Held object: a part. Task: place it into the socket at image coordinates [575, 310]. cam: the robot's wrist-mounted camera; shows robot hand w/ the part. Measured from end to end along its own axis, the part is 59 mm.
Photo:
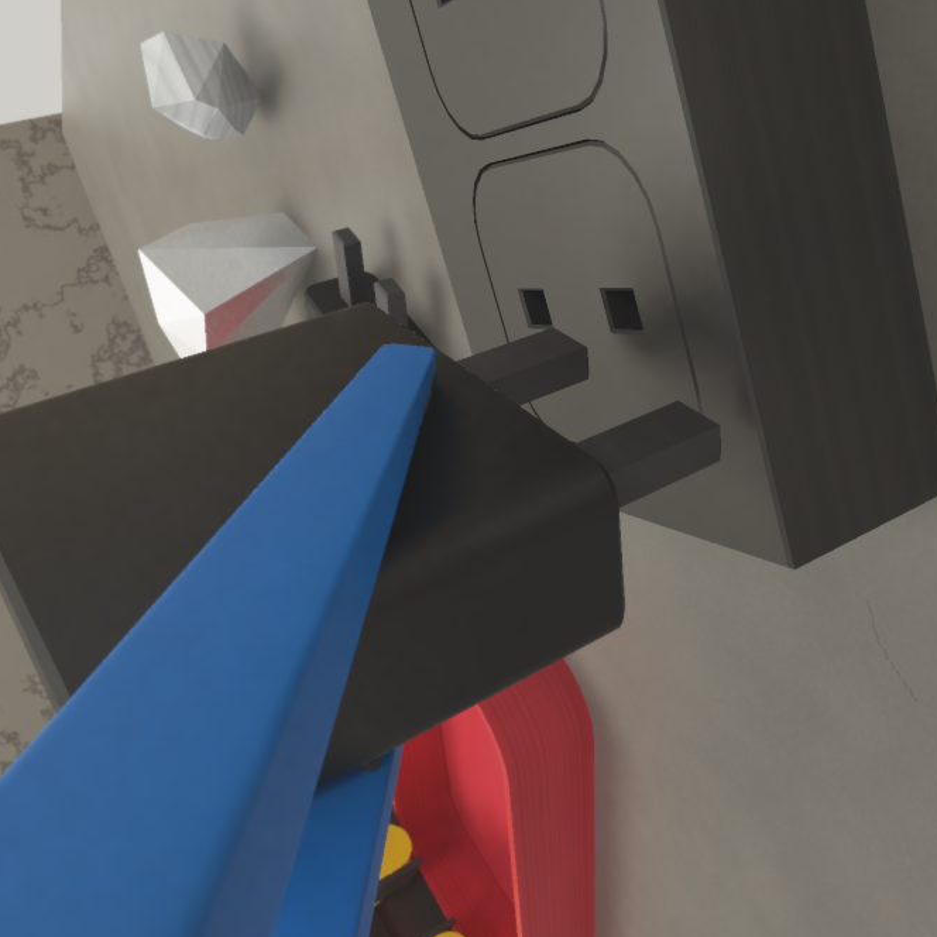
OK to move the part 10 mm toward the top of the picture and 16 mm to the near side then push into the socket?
Not yet. That move goes the wrong way. Tilt the part's back end 4° to the far side, pivoting on its tip. Turn it 19° counterclockwise, as seen from its back end. Move the part 10 mm toward the top of the picture and 16 mm to the far side. Then guide it straight in.
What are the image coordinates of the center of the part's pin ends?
(634, 387)
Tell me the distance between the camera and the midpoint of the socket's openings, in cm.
13.4 cm
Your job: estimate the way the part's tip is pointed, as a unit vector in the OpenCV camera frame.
[0.78, -0.34, 0.52]
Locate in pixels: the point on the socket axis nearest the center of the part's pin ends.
(542, 320)
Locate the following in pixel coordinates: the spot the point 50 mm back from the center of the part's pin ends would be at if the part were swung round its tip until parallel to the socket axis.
(132, 580)
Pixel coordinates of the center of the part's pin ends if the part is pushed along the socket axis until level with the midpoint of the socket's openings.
(669, 374)
